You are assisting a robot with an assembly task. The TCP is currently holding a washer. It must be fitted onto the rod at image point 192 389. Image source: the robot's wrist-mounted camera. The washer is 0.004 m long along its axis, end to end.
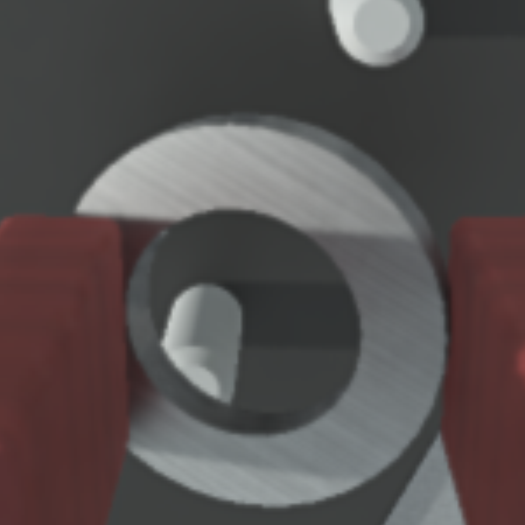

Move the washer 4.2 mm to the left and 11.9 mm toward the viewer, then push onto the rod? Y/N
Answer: No. That move goes the wrong way. Tilt the washer's rear end 15 deg to the right and 4 deg toward the viewer, pivoting on its leading end. Move the washer 4.2 mm to the left and 11.9 mm away from the viewer. Then push it straight on.
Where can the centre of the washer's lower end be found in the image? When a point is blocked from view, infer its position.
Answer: (257, 306)
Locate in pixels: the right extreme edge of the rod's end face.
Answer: (218, 393)
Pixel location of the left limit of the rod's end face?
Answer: (166, 385)
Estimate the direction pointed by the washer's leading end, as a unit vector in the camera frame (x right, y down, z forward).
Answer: [0.27, -0.21, 0.94]
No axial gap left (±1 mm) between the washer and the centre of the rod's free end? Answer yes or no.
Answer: no
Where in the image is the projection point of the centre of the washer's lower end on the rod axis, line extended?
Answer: (183, 436)
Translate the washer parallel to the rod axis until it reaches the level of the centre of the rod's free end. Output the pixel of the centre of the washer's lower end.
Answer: (261, 268)
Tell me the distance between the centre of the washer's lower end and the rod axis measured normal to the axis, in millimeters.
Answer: 12.6
